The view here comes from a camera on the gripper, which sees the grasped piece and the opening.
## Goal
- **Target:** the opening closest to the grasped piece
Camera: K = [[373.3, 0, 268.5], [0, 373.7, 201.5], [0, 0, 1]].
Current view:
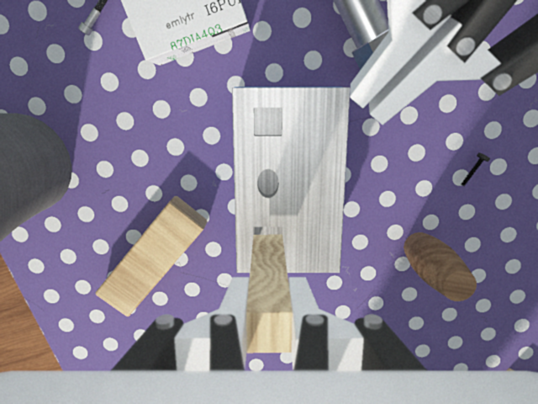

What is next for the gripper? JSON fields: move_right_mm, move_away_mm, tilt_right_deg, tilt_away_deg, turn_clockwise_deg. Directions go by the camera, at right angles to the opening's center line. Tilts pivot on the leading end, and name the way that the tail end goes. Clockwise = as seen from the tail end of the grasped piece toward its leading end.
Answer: {"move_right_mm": 0.1, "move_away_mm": 0.2, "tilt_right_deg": -1, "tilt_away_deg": 0, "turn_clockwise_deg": 0}

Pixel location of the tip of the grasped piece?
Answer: [267, 248]

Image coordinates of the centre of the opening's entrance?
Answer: [268, 240]

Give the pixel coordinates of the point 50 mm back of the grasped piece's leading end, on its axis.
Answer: [268, 305]

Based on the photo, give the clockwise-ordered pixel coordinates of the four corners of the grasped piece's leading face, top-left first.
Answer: [253, 234], [282, 234], [282, 261], [253, 261]

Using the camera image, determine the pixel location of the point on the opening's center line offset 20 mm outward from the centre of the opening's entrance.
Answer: [268, 256]

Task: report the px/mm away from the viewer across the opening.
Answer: 1.9

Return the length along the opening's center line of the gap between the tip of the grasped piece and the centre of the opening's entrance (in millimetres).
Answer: 10.4 mm

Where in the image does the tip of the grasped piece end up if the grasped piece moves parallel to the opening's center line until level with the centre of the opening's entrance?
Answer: [267, 240]
